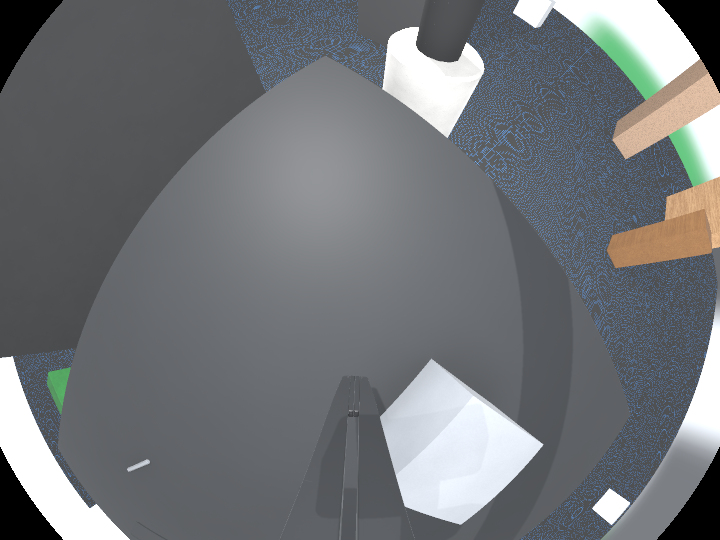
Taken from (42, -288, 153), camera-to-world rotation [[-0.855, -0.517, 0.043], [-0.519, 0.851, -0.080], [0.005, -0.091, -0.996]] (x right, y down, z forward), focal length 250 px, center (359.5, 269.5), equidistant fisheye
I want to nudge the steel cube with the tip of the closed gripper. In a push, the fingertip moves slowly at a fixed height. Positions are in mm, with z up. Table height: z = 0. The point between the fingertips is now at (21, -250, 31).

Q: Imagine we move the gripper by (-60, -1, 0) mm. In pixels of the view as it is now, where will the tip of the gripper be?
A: (449, 422)

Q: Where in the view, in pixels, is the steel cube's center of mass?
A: (448, 442)

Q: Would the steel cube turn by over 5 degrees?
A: Yes.

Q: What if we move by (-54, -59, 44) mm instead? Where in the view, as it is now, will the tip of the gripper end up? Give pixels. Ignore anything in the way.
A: (549, 342)

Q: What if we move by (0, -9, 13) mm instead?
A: (365, 372)

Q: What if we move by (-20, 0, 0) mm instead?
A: (388, 396)

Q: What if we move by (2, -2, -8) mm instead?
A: (353, 368)
